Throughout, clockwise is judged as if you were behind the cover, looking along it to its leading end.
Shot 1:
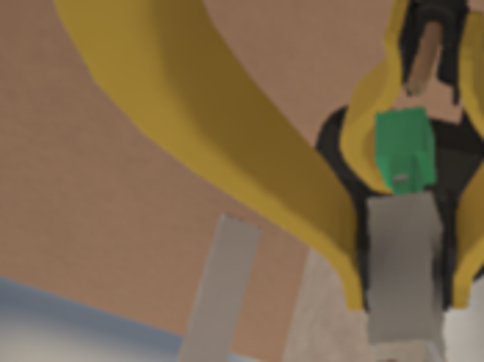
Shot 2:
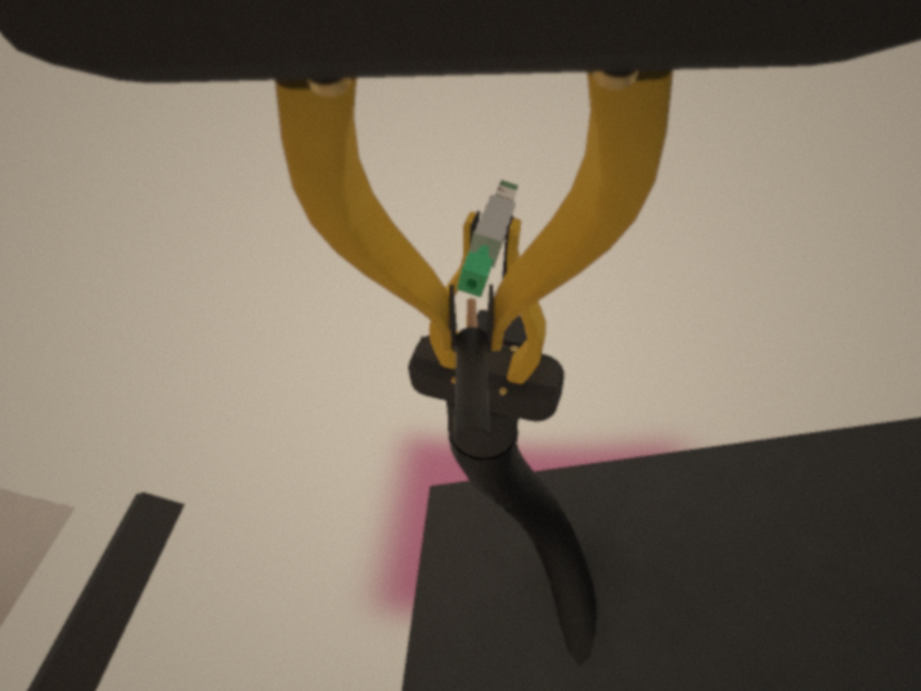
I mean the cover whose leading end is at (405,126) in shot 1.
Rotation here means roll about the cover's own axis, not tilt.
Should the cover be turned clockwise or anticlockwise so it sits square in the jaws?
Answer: clockwise

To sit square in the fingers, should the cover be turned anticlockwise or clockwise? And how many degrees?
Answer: clockwise, 11 degrees
